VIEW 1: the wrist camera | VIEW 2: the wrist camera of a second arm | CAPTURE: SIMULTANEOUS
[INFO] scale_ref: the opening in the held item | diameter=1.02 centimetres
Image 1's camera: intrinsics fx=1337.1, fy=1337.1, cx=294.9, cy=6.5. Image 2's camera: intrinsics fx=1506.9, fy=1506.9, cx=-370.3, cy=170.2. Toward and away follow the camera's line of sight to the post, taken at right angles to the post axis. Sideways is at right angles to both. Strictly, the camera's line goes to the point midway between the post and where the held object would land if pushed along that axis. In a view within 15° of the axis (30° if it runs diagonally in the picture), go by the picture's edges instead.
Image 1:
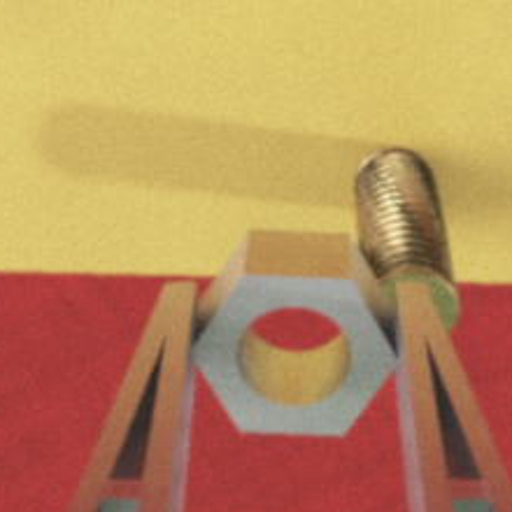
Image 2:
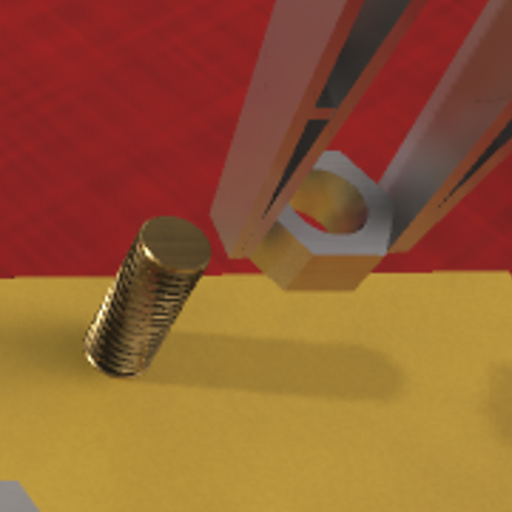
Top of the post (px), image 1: (412, 312)
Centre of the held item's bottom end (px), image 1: (296, 305)
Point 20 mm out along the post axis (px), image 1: (430, 449)
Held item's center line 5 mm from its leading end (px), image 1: (295, 335)
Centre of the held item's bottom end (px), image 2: (296, 240)
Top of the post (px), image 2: (176, 242)
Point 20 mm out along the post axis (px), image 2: (231, 142)
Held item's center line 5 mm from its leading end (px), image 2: (314, 217)
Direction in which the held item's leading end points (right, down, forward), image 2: [-0.10, 0.61, 0.79]
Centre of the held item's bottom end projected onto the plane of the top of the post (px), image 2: (274, 274)
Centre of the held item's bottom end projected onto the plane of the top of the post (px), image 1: (296, 262)

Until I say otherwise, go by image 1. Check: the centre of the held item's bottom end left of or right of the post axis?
Left

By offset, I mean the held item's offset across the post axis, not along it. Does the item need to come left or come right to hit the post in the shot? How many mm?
Right, 11.1 mm

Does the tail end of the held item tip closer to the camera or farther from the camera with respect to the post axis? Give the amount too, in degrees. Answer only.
Closer, 4°

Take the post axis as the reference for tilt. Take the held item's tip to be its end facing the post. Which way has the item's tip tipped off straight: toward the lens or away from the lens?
Away from the lens, by 4°.

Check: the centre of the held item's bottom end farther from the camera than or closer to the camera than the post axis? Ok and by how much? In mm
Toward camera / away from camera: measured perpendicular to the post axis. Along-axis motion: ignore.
Closer, 6.7 mm

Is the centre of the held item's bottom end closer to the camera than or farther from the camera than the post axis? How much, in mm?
Closer, 6.7 mm
